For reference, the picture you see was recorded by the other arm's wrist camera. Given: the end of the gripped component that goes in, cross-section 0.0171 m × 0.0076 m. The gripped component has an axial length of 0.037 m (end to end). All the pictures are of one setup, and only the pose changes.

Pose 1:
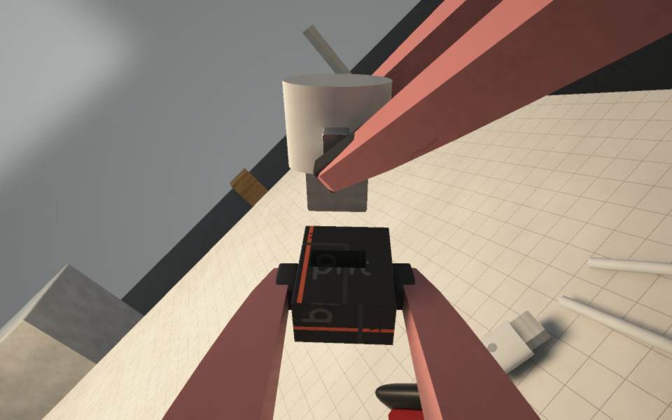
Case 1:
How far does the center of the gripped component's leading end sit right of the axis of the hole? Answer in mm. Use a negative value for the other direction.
0.0

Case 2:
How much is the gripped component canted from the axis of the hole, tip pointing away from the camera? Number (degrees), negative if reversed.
0
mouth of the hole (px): (338, 258)

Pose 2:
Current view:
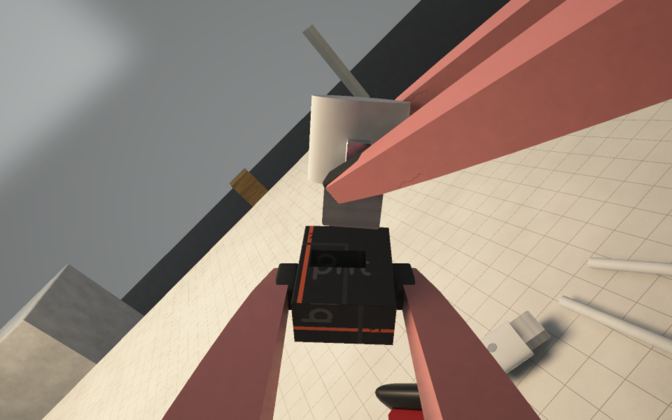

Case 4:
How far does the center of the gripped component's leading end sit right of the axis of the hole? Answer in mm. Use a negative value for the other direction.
3.8

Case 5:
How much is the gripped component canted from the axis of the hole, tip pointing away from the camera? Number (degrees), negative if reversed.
-13
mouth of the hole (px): (338, 258)

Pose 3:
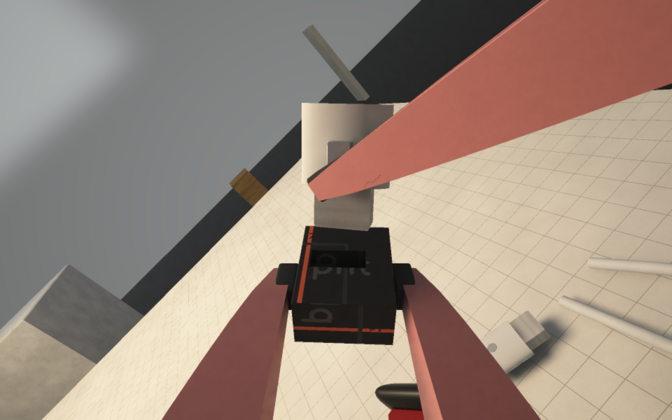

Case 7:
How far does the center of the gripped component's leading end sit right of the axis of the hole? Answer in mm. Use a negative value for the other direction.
1.8

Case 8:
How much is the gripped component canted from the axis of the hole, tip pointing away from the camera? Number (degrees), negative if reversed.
-19
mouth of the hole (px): (338, 258)

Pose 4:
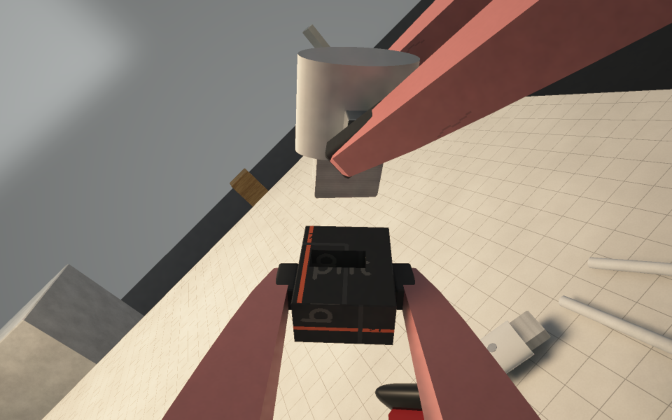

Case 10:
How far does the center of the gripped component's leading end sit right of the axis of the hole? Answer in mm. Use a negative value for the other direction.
1.8

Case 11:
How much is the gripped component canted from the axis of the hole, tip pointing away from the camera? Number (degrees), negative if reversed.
7
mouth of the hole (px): (338, 258)

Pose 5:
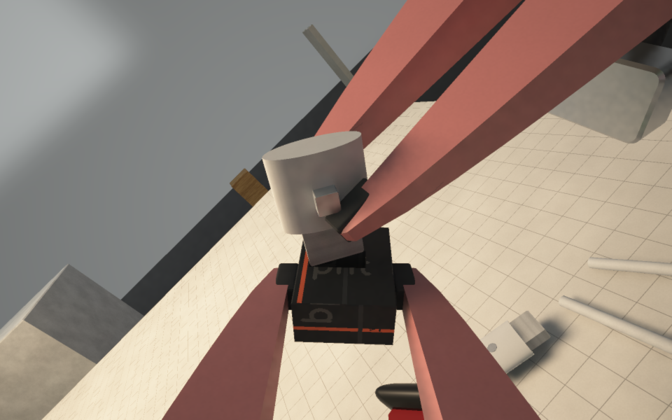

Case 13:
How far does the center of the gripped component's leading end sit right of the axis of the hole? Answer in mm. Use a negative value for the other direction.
-1.0

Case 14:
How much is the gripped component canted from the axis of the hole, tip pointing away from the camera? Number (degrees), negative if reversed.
-1
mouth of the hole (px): (338, 258)

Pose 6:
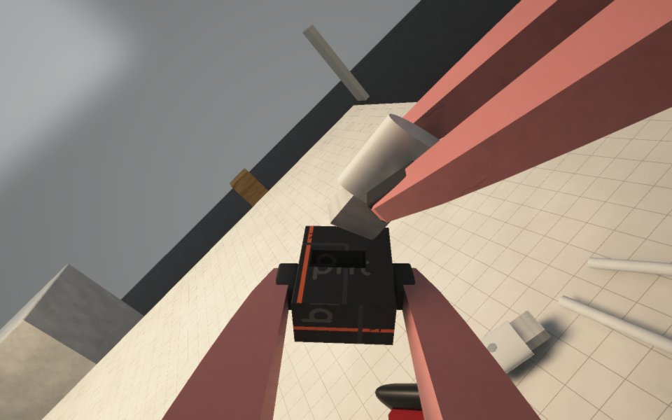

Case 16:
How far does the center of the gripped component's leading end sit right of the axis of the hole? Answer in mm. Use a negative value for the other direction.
3.6

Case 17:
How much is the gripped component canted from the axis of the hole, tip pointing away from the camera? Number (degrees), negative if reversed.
2
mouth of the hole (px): (338, 258)

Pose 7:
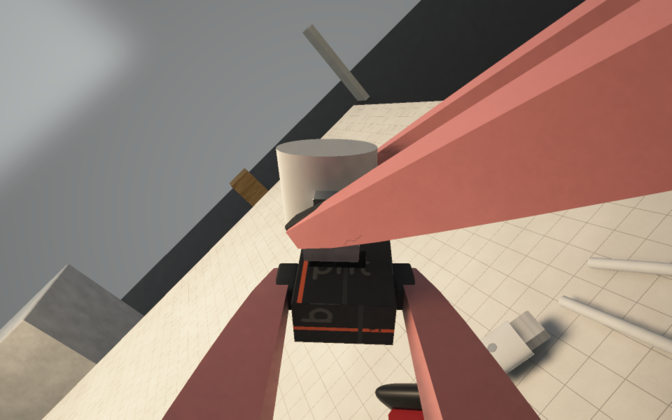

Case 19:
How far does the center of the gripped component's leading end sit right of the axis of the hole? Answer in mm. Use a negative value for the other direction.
-1.9

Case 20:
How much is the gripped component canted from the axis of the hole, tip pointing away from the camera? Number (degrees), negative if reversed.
0
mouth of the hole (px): (338, 258)

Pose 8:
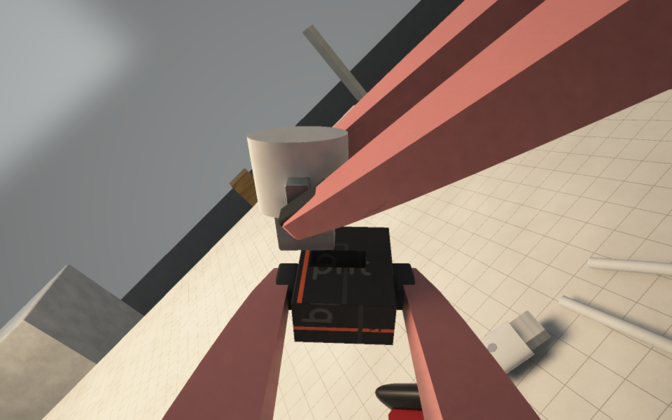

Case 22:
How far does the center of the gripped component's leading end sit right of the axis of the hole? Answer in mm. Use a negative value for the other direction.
-9.5

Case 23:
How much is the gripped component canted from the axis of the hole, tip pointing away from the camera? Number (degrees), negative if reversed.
-1
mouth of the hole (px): (338, 258)
